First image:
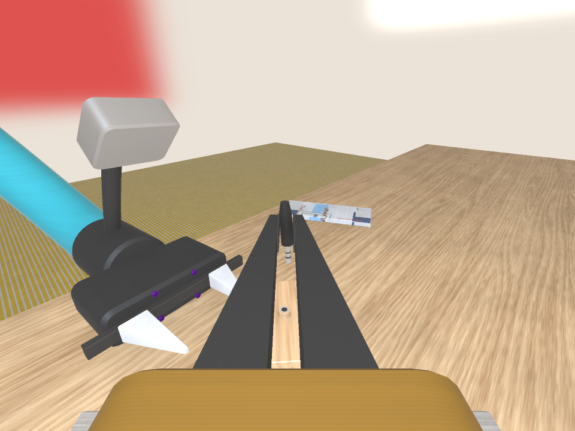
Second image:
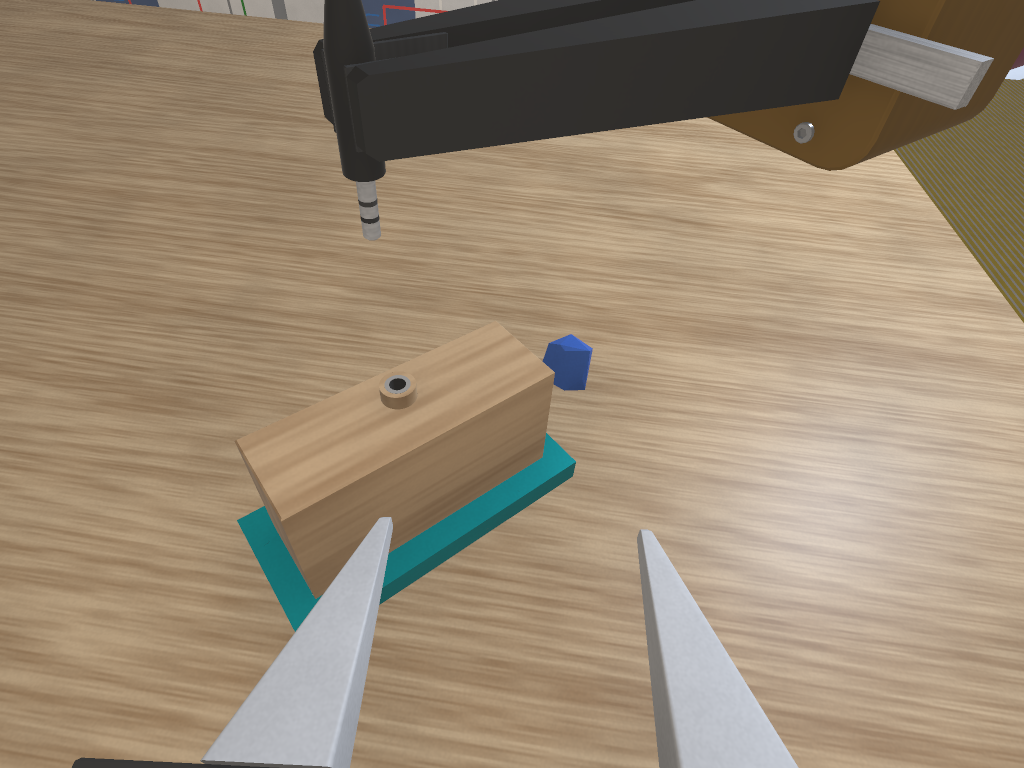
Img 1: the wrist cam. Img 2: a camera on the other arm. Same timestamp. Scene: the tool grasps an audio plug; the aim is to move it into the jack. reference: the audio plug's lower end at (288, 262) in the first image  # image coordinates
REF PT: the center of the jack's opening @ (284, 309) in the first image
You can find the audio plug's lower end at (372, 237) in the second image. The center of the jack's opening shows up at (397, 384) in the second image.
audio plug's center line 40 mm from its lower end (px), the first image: (284, 204)

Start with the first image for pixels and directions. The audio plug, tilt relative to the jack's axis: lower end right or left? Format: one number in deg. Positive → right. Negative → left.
3
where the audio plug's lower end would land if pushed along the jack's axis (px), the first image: (289, 309)
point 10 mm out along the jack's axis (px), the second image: (393, 354)

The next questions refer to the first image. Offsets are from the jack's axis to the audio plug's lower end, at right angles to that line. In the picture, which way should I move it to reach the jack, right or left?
left

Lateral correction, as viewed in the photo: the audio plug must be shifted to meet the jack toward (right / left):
Left

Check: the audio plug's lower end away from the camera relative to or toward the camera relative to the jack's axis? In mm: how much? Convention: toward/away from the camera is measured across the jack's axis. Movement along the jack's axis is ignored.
toward, 0.1 mm
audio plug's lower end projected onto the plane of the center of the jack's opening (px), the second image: (391, 376)
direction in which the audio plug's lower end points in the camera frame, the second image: [-0.07, 0.66, 0.75]
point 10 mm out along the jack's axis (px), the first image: (284, 298)

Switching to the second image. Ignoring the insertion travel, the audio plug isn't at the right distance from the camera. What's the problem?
It's too far from the camera.

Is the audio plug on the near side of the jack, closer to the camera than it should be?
No
